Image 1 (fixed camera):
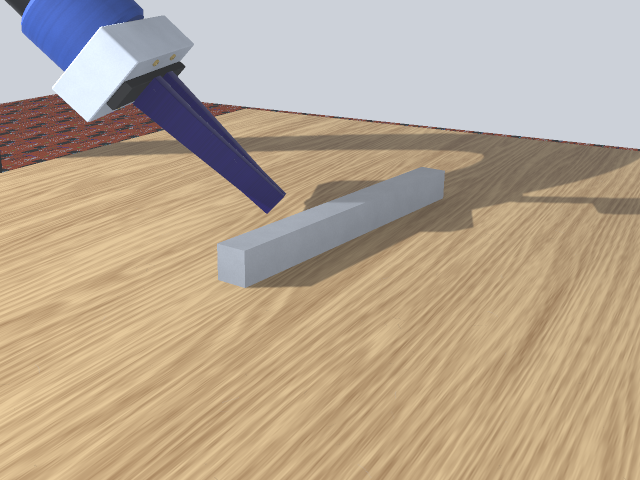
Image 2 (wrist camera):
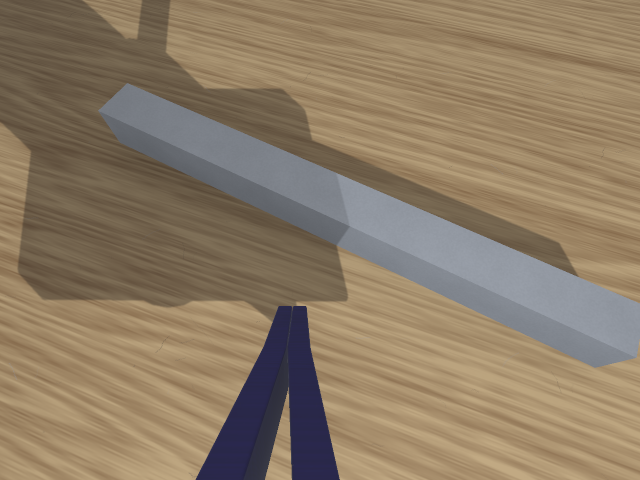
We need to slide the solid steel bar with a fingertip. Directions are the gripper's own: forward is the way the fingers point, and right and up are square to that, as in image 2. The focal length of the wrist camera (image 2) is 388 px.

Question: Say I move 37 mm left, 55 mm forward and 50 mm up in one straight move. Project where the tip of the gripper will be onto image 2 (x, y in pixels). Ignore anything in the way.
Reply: (214, 157)

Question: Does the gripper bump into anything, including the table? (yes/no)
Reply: yes
